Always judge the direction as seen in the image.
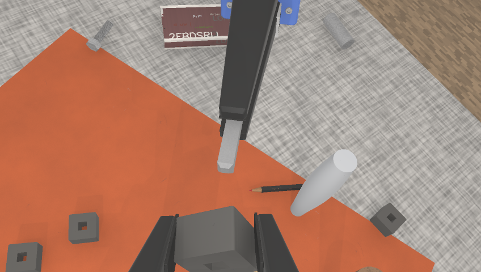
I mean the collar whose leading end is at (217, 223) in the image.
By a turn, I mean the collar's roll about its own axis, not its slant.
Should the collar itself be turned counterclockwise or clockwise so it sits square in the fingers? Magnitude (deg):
22.5° clockwise
